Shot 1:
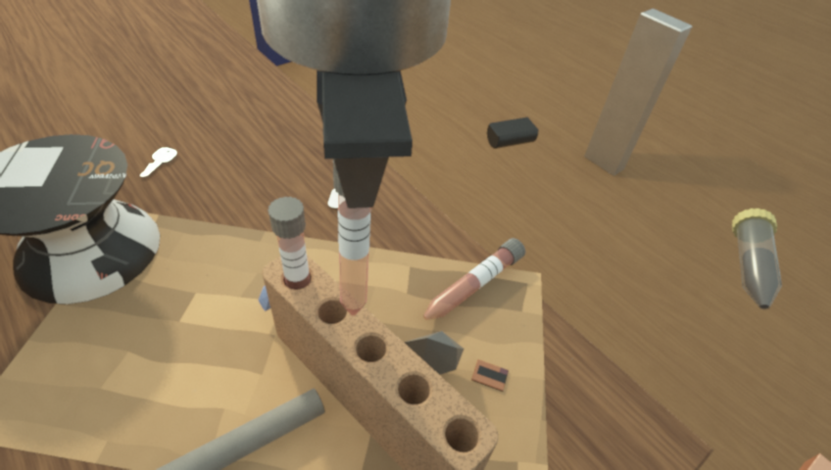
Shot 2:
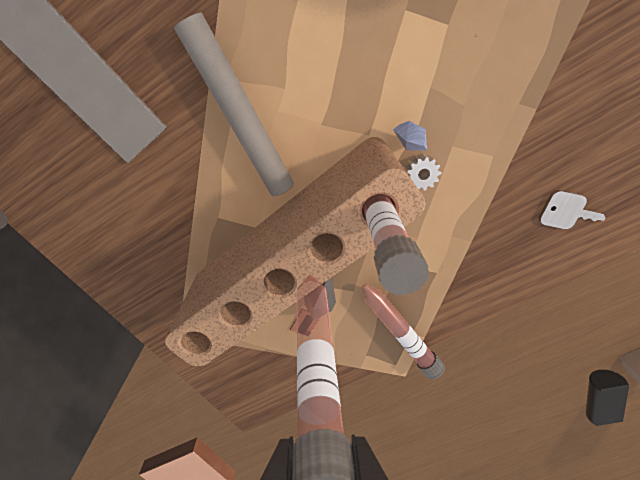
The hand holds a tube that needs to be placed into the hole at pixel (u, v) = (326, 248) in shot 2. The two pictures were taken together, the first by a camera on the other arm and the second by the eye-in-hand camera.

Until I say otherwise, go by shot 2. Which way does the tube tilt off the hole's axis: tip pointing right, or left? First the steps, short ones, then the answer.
Tip at (310, 277)
50 mm back along its center line: (314, 345)
If it were straight, that would be at (309, 343)
The difference has a component of 5.0 px right
At about 2.4 px/mm, that's 5.0 / 2.4 = 2.1 mm
Its back end leans asin(2.1 / 50) = 2° that way, so its tip points left
=> Left

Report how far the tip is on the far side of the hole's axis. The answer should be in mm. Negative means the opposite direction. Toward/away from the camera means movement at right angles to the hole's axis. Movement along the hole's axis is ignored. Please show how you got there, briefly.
Shot 2: tip at (310, 277), hole at (326, 248)
Shot 1: tip at (353, 313), hole at (332, 310)
Let g be the gap along the axis, d the offset away from shot 2's camera, and s the offset to the right in shot 2
s ≈ -9.3 mm
In shot 2 it looks 14.7 mm out along the axis: 0.48 g + 0.88 d + 0.04 s = 14.7
In shot 1 it looks -3.0 mm out along the axis: 0.57 g - 0.04 d + 0.82 s = -3.0
Solving: g = 9.0 mm, d = 12.2 mm
=> 12.2

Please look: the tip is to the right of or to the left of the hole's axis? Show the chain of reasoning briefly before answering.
Tip at (310, 277), hole at (326, 248)
Gap along the axis ≈ 9.2 mm
Pushed straight in, it lands at (310, 268)
Its miss has a component of 17.0 px left
Scale that way ≈ 1.84 px/mm
Offset = 17.0 / 1.84 = 9.2 mm
=> Left

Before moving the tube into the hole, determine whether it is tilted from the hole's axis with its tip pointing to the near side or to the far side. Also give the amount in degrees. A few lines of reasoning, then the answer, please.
If it were straight, the tube would be seen about 33° from end-on
It's seen about 35° from end-on
Its back end leans 35 - 33 = 2° to the far side, so its tip points to the near side
=> Near side, 2°

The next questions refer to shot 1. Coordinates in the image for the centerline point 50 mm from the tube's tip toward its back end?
(354, 254)

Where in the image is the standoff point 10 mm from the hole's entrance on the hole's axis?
(331, 300)

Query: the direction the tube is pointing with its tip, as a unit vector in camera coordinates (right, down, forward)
[-0.09, 0.71, 0.70]

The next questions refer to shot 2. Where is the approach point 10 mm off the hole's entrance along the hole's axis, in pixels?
(327, 258)

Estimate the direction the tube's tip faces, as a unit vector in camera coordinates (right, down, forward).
[-0.06, -0.48, 0.87]

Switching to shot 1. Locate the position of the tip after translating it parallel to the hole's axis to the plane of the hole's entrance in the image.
(353, 322)
